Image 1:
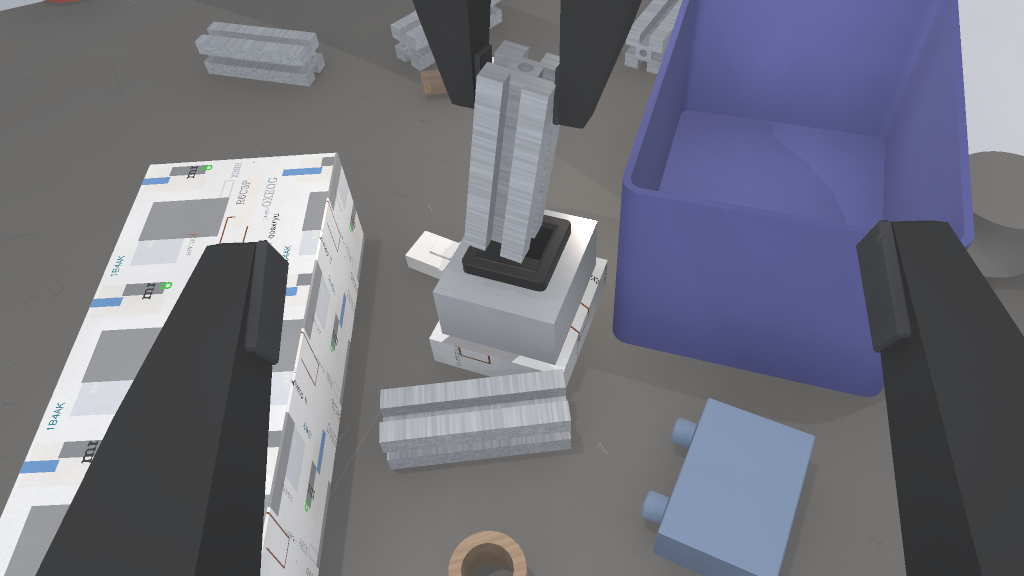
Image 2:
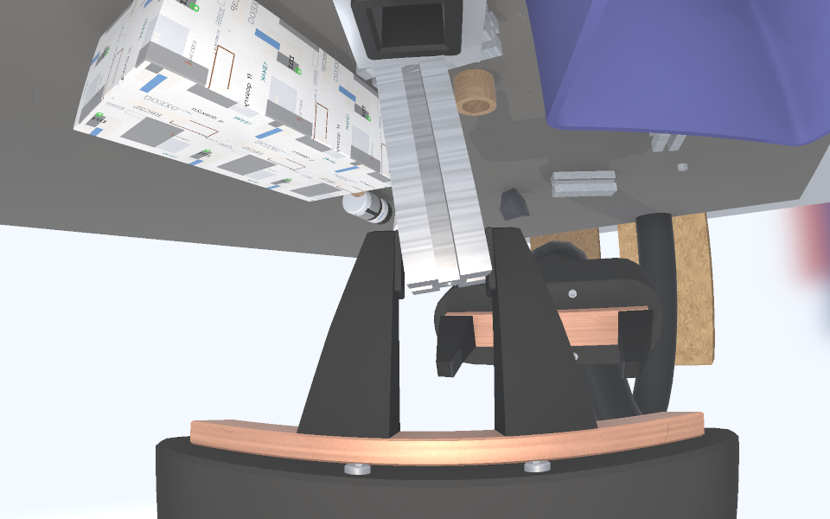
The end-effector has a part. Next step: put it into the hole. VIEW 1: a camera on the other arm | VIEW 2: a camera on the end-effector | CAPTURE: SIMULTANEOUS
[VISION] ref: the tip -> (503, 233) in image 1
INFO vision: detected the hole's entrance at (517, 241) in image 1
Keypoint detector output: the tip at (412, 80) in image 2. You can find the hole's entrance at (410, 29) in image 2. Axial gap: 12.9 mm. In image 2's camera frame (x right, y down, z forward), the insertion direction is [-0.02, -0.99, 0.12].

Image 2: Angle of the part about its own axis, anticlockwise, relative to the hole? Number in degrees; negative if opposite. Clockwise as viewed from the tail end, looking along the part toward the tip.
0

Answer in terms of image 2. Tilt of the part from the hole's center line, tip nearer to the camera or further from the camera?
further

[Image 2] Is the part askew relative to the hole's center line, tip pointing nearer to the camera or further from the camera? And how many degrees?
6° further

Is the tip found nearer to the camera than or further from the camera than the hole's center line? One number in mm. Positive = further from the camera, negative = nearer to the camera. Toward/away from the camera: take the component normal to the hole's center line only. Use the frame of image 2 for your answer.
9.3

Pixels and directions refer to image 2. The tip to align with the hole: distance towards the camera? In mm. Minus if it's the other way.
9.3

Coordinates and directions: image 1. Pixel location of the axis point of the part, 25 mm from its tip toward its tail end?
(511, 175)

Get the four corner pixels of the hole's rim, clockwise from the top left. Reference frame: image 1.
(500, 215), (553, 227), (534, 268), (479, 255)

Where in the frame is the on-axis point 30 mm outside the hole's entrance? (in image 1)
(511, 177)

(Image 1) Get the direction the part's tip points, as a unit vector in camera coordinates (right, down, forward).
[-0.10, 0.66, 0.75]

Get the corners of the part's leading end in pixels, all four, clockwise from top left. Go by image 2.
(374, 66), (443, 54), (445, 93), (384, 104)

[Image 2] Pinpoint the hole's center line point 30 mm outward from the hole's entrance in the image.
(412, 116)

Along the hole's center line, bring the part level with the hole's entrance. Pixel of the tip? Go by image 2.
(411, 47)

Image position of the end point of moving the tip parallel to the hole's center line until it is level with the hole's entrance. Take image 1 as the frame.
(506, 259)
